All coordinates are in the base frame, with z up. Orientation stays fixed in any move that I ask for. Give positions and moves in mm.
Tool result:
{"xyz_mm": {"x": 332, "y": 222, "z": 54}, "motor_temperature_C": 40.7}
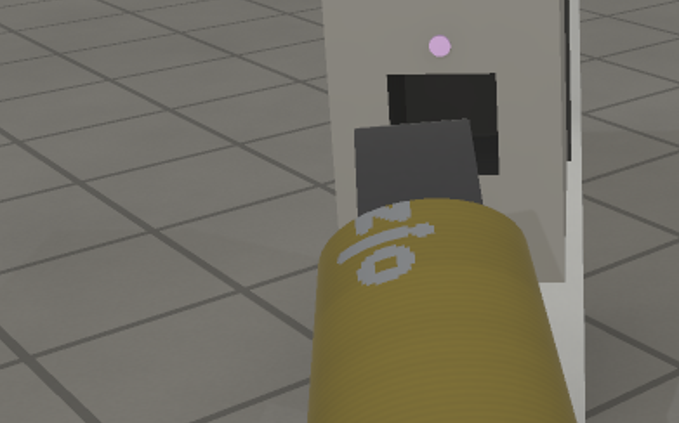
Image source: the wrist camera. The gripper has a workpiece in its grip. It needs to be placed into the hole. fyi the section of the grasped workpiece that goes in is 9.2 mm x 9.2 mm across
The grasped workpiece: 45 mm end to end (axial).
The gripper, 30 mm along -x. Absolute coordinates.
{"x": 302, "y": 222, "z": 54}
